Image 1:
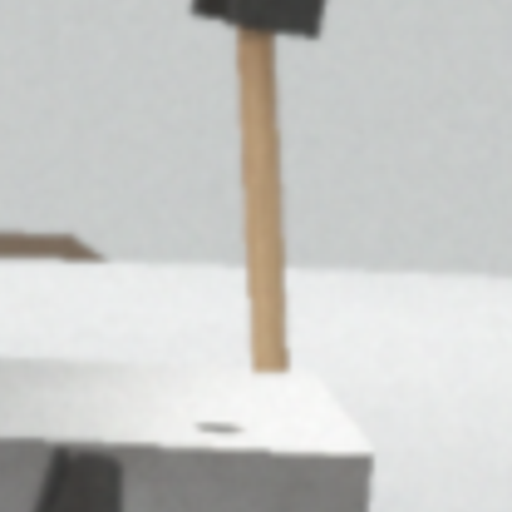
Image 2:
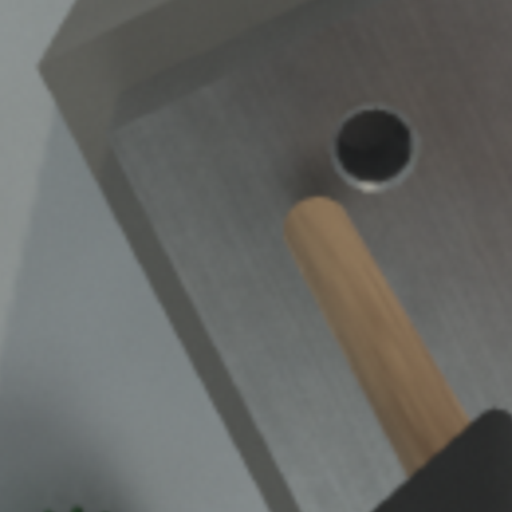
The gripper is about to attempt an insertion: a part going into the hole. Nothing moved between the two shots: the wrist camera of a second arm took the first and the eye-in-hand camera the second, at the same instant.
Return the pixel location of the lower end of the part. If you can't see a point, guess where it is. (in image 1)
(270, 374)
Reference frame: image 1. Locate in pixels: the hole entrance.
(218, 427)
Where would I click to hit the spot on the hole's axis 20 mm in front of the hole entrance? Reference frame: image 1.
(227, 298)
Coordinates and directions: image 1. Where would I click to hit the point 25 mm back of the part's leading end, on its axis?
(263, 212)
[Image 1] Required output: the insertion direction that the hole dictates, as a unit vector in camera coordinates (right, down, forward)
[-0.07, 0.97, 0.23]
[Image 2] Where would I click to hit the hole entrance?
(374, 147)
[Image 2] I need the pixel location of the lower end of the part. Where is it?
(315, 228)
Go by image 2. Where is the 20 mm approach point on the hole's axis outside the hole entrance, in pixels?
(388, 191)
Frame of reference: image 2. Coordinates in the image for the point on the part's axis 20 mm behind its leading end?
(366, 318)
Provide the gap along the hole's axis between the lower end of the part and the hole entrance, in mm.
8.1
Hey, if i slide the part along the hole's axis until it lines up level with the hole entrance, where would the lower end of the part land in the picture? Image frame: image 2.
(312, 209)
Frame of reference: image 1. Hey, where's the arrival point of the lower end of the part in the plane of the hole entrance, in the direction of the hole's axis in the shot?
(266, 426)
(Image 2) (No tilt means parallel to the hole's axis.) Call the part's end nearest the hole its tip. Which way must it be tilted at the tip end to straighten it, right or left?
right
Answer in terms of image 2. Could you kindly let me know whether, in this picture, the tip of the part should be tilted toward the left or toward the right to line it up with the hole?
The tip should be tilted toward the right.
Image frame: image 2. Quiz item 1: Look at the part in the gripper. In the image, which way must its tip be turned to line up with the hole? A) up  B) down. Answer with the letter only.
B
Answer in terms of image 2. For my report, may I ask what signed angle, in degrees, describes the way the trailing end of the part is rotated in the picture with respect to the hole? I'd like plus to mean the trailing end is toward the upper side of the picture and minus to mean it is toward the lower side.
-9.6°
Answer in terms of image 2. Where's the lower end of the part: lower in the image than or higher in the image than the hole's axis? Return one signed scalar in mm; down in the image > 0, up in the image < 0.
5.9
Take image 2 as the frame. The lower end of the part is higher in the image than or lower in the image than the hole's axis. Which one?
Lower
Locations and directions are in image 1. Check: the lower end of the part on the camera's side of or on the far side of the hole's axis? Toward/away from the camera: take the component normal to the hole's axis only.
Far side
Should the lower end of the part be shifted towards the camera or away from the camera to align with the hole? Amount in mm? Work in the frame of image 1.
3.9 mm towards
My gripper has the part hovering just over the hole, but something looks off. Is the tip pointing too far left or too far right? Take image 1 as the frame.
Too far right.
